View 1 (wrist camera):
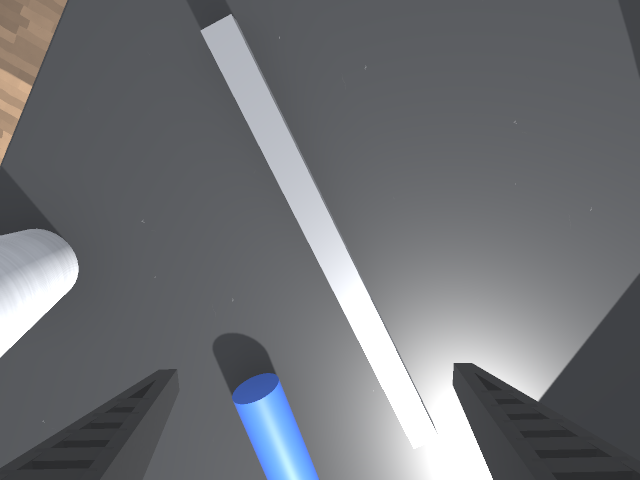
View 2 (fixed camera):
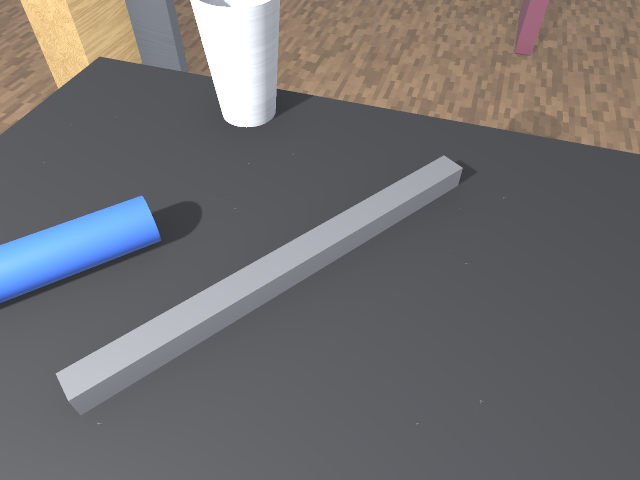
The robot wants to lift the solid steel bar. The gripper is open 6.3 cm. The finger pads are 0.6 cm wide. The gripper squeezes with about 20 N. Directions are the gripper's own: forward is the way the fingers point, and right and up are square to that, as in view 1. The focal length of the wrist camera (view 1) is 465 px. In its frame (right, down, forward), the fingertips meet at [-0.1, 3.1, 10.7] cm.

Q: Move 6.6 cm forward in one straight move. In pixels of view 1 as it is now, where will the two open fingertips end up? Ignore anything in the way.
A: [230, 281] and [401, 277]

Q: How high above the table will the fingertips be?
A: 10.6 cm

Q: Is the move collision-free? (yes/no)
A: yes

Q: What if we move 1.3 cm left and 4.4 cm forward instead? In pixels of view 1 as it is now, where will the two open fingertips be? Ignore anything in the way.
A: [177, 306] and [374, 302]

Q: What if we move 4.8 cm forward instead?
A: [220, 300] and [411, 296]

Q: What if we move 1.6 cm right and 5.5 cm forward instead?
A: [270, 291] and [453, 288]

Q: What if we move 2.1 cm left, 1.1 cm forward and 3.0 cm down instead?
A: [121, 457] and [357, 452]
